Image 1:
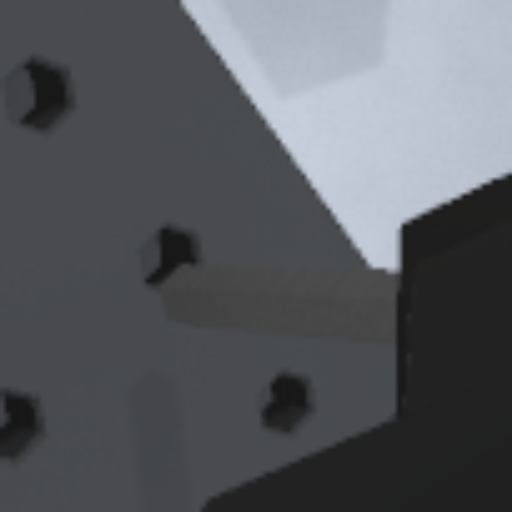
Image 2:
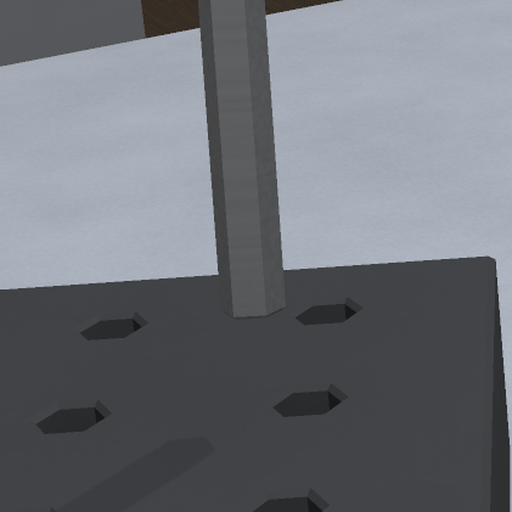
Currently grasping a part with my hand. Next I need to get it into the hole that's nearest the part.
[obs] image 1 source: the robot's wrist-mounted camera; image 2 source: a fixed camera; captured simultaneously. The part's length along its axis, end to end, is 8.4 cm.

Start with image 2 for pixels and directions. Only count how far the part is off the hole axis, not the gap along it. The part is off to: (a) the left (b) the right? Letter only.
a
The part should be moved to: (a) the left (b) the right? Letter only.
b
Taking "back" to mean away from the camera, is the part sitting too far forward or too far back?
too far back
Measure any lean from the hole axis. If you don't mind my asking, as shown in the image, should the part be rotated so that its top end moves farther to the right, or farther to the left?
Its top end should move 2° farther to the left.
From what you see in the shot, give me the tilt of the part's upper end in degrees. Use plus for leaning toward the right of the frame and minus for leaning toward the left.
2°
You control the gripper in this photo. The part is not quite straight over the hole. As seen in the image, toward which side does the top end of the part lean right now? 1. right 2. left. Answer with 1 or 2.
1
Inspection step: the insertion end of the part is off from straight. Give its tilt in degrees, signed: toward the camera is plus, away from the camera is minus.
6°
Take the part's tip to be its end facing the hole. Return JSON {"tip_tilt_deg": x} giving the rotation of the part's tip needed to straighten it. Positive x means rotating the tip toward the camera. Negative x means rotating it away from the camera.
{"tip_tilt_deg": -6}
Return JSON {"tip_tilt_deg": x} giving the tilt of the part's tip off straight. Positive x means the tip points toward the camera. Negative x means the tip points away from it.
{"tip_tilt_deg": 6}
